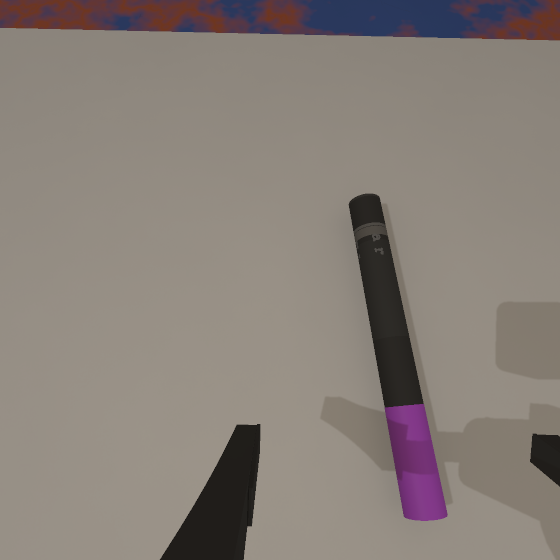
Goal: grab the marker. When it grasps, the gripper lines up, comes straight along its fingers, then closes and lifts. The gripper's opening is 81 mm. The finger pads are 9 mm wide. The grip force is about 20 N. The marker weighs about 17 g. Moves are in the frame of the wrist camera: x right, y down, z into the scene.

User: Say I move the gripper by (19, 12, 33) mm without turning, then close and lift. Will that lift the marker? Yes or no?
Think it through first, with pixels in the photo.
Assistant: Open fingertips: (314, 432) and (523, 439)
Their height above the table: 17 mm
Way in: clear.
The fingers overlap it by 1 mm from their tips.
They meet a corner or a slope.
That's too steep for friction to hold.
Answer: No
